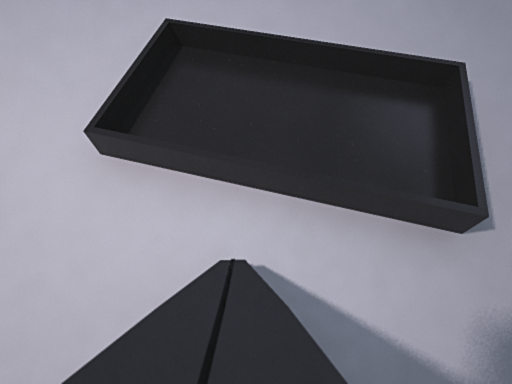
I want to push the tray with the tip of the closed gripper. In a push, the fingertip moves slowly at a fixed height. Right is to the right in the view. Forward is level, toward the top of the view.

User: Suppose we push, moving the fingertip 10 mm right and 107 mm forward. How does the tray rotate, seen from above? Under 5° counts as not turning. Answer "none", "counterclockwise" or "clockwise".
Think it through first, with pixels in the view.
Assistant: The push goes from (233, 273) to (255, 102).
In the view, it goes mostly up.
The center of mass is at (287, 112).
The push's line passes left of the center of mass.
Pushing up, left of the center of mass, turns it clockwise.
Answer: clockwise
